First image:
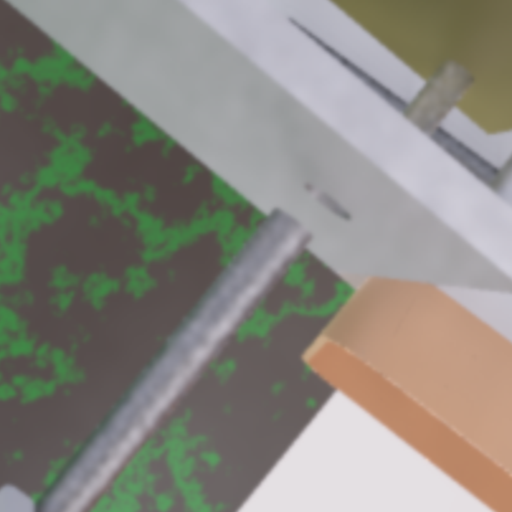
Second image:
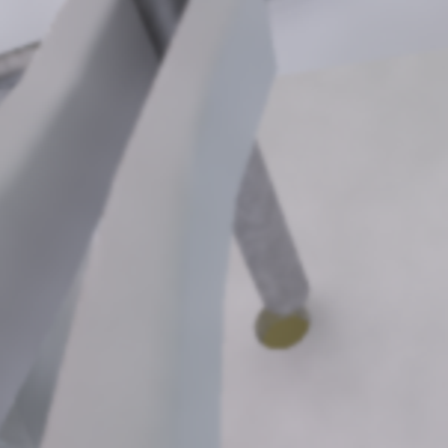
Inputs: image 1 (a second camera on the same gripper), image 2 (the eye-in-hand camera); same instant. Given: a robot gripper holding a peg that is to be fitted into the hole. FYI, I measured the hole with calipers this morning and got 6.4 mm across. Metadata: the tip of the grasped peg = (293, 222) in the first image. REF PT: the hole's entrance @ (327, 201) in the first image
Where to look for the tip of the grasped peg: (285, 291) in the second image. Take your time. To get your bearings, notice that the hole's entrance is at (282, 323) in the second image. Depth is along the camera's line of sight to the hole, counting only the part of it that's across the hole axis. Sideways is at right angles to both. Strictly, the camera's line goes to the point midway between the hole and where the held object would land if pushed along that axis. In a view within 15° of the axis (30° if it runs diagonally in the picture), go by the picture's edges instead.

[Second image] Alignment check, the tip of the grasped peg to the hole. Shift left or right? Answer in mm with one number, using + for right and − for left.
-1.6
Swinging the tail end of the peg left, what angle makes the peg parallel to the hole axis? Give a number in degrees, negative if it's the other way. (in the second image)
0
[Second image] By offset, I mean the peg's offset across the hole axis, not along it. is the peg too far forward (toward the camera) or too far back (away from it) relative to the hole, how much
too far back, 1.5 mm
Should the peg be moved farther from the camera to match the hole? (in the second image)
No
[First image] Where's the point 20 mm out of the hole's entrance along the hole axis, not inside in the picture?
(214, 340)
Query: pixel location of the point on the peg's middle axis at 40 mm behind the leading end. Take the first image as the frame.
(72, 495)
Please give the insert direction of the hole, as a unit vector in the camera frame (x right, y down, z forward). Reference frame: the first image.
[0.63, -0.78, -0.02]
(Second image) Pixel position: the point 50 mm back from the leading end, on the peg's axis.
(179, 23)
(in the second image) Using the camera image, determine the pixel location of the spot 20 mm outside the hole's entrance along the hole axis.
(247, 238)
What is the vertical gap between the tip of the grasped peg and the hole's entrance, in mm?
3.9 mm
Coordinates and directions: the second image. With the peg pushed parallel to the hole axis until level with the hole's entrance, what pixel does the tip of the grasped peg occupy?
(291, 307)
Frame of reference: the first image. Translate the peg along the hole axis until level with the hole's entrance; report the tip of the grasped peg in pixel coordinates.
(315, 196)
